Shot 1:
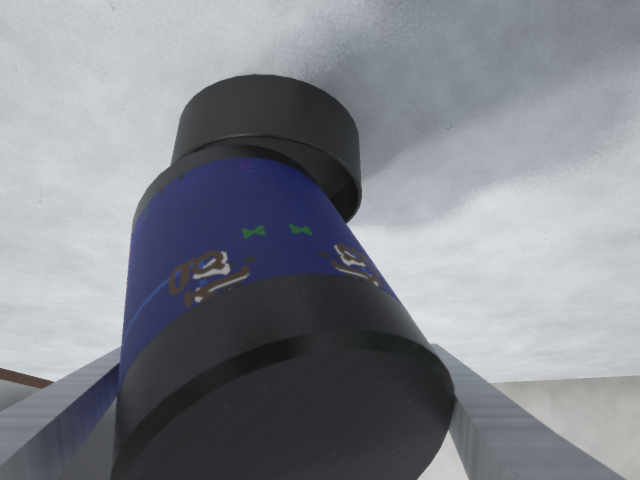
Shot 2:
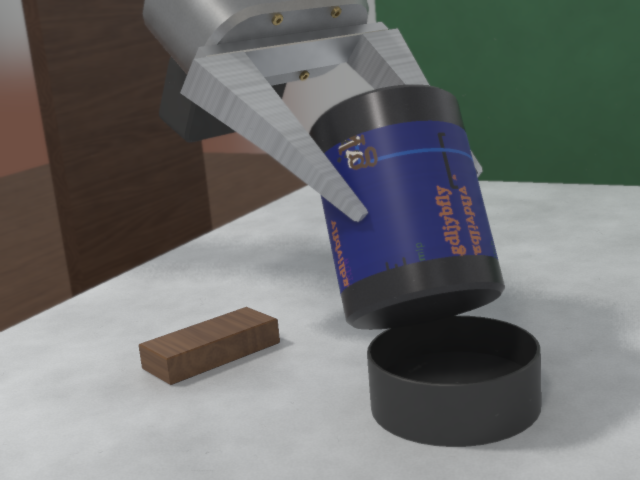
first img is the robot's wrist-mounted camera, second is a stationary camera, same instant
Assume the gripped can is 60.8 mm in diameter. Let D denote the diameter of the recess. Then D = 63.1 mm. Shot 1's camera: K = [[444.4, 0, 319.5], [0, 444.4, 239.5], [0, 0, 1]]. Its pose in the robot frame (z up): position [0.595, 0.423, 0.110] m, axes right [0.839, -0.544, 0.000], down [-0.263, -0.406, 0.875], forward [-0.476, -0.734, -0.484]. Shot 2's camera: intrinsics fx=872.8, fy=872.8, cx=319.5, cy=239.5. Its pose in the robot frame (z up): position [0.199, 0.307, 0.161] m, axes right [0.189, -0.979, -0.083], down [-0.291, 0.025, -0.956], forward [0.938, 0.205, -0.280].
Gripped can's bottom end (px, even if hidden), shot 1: (235, 234)
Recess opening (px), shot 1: (266, 200)
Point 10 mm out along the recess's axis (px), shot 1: (264, 225)
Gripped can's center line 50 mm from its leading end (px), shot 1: (268, 347)
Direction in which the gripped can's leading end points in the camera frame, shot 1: [-0.30, -0.52, 0.80]
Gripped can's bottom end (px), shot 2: (426, 310)
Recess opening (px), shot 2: (452, 346)
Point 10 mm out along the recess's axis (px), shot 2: (451, 322)
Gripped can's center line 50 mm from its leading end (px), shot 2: (398, 187)
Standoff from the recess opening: 16.5 mm
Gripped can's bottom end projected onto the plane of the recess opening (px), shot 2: (428, 351)
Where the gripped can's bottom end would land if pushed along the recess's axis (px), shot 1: (240, 191)

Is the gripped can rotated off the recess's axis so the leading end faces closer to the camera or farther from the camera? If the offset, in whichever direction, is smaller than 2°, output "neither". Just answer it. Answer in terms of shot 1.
Farther

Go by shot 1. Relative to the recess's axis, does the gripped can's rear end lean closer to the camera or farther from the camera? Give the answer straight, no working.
Closer

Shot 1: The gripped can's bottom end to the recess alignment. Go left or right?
Right

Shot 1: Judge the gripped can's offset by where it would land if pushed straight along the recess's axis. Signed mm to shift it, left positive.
-9.0 mm

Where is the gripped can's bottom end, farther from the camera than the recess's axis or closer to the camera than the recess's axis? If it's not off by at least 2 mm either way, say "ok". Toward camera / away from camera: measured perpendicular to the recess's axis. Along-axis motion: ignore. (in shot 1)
Closer

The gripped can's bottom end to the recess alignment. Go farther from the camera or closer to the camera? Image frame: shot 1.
Farther

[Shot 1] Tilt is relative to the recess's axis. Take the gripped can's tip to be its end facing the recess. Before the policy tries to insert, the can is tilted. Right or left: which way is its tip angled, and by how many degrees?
Left, 12.3 degrees
